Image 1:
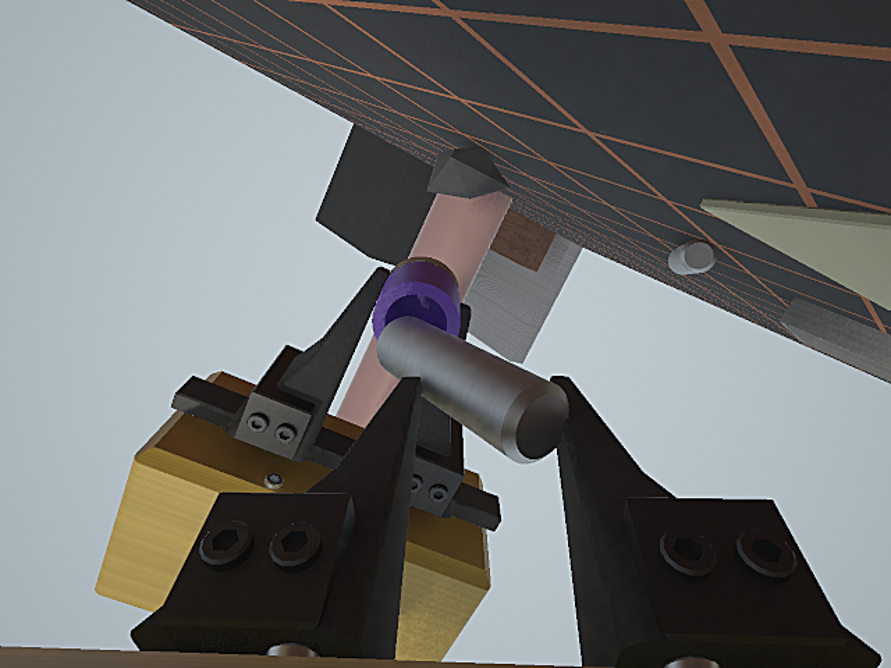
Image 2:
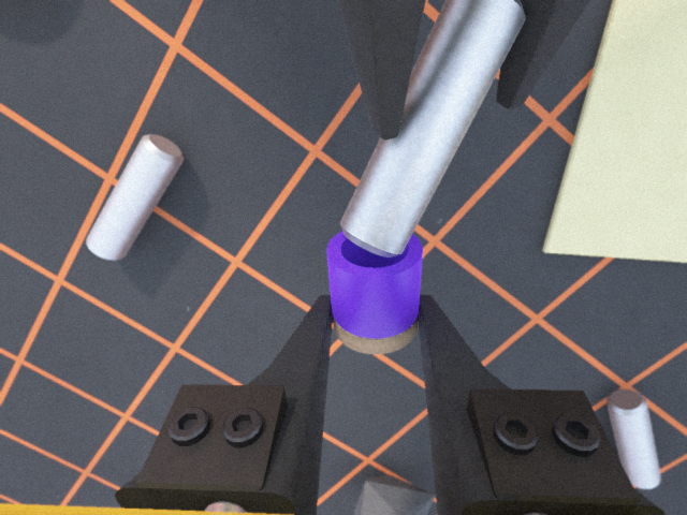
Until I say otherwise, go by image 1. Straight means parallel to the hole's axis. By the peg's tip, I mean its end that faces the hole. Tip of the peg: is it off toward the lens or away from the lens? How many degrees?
Away from the lens, 14°
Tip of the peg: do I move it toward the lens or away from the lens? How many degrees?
Toward the lens, 14°
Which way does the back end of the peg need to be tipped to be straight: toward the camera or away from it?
The back end needs to be tipped away from the camera.
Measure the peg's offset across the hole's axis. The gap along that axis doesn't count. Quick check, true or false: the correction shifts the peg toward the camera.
True
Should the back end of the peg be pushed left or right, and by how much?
Left, 30°
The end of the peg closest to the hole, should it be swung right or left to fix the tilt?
It should be swung right.
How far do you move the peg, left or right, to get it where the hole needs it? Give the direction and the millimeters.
2 mm right
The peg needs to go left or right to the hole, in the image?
Right
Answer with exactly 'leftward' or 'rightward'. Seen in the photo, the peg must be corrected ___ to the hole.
rightward
